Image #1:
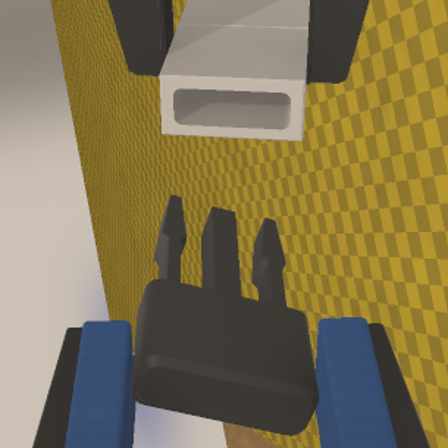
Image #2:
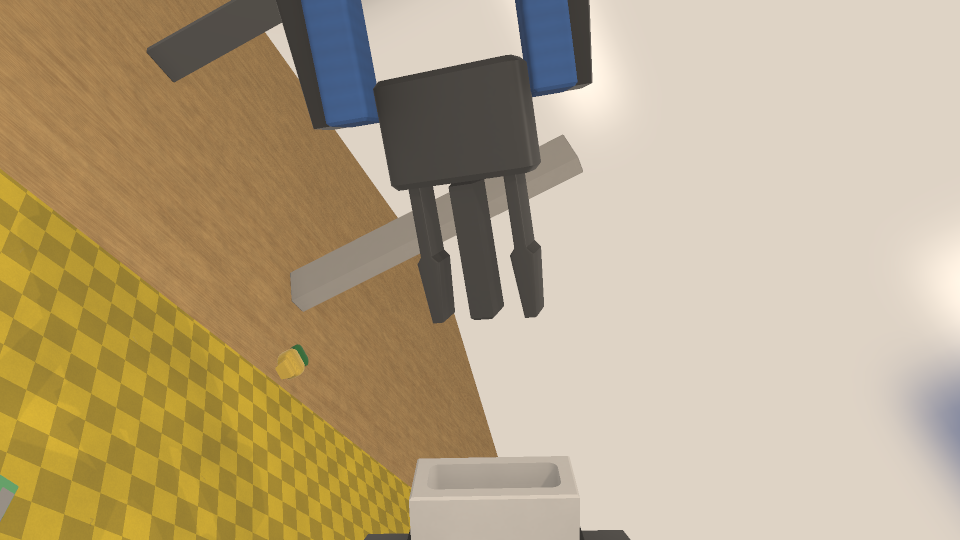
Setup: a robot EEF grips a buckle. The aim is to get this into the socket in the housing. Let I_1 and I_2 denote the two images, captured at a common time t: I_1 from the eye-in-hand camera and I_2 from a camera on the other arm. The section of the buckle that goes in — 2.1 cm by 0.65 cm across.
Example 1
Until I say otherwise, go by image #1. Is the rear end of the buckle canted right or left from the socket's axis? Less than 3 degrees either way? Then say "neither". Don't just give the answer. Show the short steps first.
Tip at x=218, y=222
30 mm back along its center line: x=223, y=341
If it were straight, that would be at x=195, y=339
The difference has a component of 27.7 px right
At about 6.9 px/mm, that's 27.7 / 6.9 = 4.0 mm
Its rear end leans asin(4.0 / 30) = 8° that way, so its tip points left
Answer: Right
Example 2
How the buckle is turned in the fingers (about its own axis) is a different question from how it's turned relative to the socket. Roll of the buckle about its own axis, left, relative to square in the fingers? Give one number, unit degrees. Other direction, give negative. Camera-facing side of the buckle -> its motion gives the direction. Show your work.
Across its tip, its midline runs from x=165, y=209 to x=270, y=234
Square in the fingers, that would run from x=163, y=223 to x=273, y=221
So it's rolled about 18° right
Answer: -18
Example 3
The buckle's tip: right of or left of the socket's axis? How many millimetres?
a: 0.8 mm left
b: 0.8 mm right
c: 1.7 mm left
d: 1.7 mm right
d
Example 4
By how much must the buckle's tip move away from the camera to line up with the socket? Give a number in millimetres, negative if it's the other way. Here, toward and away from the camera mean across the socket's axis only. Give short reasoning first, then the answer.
Image #1: tip at x=218, y=222, socket at x=231, y=109
Image #2: tip at x=488, y=314, socket at x=493, y=475
Let g be the gap along the axis, d the offset away from image #1's camera, and s the offset to the right in image #1
s ≈ 1.7 mm
In image #1 it looks 19.6 mm out along the axis: 0.48 g + 0.88 d - 0.01 s = 19.6
In image #2 it looks 26.9 mm out along the axis: 0.86 g + 0.5 d + 0.09 s = 26.9
Solving: g = 26.6 mm, d = 7.8 mm
Answer: -7.8
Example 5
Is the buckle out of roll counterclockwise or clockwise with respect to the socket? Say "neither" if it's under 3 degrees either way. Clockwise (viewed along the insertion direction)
Clockwise
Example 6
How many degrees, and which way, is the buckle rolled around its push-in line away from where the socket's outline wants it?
18° clockwise.
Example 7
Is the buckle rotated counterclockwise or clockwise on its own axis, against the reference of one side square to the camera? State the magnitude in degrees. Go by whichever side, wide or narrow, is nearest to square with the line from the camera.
19 degrees clockwise
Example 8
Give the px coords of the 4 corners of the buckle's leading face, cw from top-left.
x=170, y=194, x=276, y=220, x=264, y=249, x=160, y=224
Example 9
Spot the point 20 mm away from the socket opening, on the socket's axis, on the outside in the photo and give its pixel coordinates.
x=220, y=162
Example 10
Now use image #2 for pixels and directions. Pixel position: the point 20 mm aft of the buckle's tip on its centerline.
x=469, y=202
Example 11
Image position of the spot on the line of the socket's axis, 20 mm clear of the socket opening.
x=491, y=365
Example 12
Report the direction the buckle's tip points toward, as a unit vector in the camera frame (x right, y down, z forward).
[0.16, 0.97, 0.21]
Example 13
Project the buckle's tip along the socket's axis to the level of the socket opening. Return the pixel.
x=491, y=451
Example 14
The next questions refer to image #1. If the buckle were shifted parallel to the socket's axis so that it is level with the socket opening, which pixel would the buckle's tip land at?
x=233, y=145
